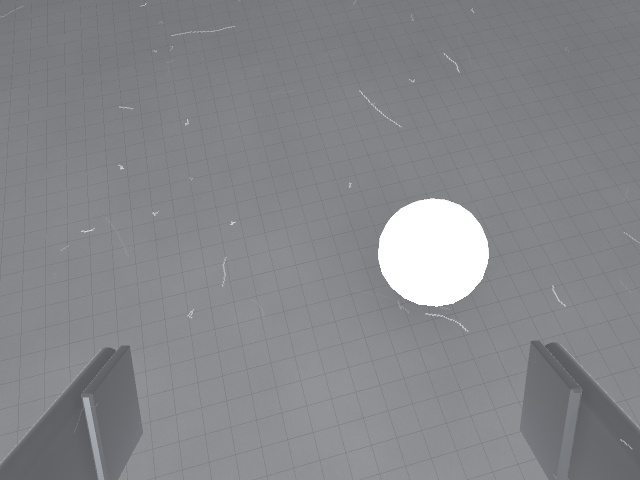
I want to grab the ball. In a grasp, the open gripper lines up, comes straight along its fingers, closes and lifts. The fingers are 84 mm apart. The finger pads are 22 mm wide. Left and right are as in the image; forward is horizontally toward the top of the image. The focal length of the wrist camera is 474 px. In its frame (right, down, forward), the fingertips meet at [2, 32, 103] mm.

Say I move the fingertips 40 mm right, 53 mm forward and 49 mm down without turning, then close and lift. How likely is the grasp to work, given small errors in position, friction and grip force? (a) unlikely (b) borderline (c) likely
b
